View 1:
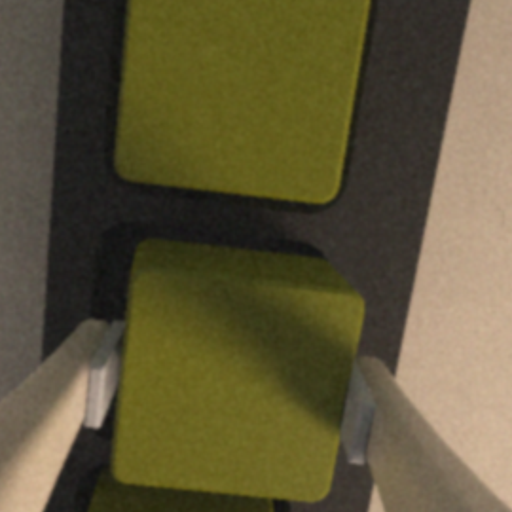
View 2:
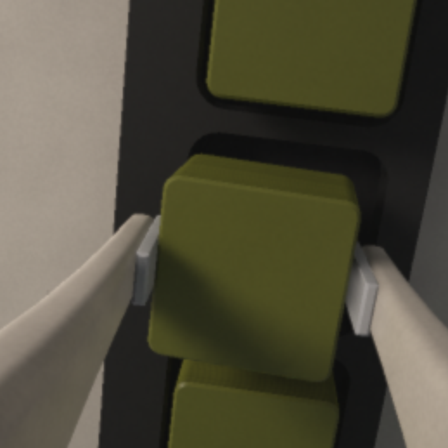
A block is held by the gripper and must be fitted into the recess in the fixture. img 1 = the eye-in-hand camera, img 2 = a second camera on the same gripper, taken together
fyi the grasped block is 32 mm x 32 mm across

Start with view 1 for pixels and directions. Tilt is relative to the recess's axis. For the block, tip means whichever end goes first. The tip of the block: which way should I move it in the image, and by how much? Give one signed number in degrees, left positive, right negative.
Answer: -3°
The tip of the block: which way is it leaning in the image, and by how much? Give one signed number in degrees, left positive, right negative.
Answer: 3°
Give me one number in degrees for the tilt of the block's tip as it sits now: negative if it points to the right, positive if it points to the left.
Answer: +3°
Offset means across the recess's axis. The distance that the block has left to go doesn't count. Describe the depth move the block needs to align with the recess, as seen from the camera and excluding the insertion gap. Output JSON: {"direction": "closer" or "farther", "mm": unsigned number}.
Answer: {"direction": "farther", "mm": 0.8}
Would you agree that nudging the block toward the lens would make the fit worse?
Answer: Yes
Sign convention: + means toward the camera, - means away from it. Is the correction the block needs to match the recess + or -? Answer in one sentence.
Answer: The correction is -.
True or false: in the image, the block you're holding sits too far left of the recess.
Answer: False
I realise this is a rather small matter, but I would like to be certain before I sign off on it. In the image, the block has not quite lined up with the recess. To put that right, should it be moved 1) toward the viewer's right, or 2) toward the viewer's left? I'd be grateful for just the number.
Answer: 2
